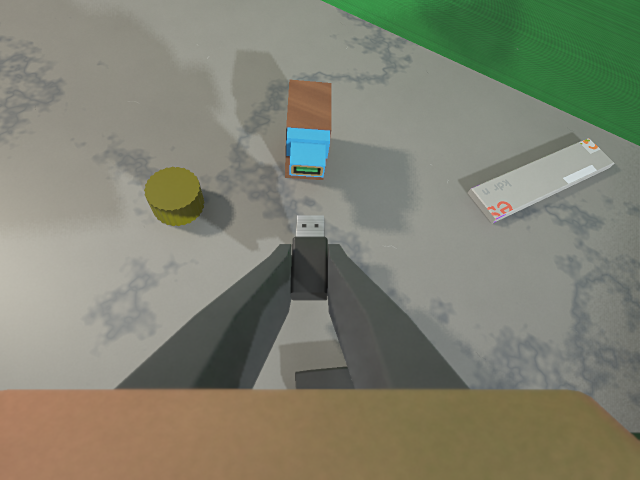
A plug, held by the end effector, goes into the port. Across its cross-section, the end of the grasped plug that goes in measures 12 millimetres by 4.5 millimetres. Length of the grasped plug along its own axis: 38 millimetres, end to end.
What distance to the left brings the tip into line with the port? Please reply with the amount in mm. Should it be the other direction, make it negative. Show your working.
Tip at (310, 217), port at (307, 170)
Gap along the axis ≈ 21.4 mm
Pushed straight in, it lands at (311, 178)
Its miss has a component of 4.8 px to the right
Scale that way ≈ 2.16 px/mm
Offset = 4.8 / 2.16 = 2.2 mm
Answer: +2.2

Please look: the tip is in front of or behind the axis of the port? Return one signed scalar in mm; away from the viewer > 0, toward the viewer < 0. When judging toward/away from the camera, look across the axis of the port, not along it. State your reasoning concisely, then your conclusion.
Tip at (310, 217), port at (307, 170)
Gap along the axis ≈ 21.4 mm
Pushed straight in, it lands at (311, 178)
Its miss has a component of 8.2 px away from the viewer
Scale that way ≈ 1.34 px/mm
Offset = 8.2 / 1.34 = 6.1 mm
Answer: +6.1

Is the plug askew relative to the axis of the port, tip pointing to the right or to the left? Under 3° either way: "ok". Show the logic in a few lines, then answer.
Tip at (310, 217)
30 mm back along its center line: (309, 279)
If it were straight, that would be at (309, 280)
The difference has a component of 0.3 px to the right
At about 2.46 px/mm, that's 0.3 / 2.46 = 0.1 mm
Its rear end leans asin(0.1 / 30) = 0° that way
Answer: ok
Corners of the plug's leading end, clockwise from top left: (296, 214), (324, 215), (324, 220), (297, 220)
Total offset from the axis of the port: 6.5 mm
